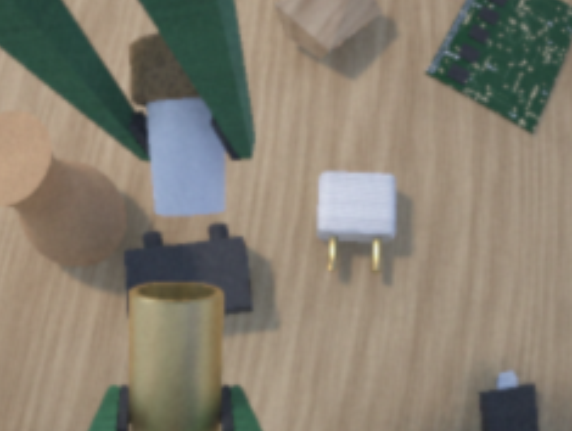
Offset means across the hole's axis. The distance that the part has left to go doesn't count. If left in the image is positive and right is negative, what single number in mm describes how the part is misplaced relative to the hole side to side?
-2.8 mm

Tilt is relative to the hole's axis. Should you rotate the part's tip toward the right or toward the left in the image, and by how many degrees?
Toward the left, 3°

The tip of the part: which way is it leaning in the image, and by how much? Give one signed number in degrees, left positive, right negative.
-3°
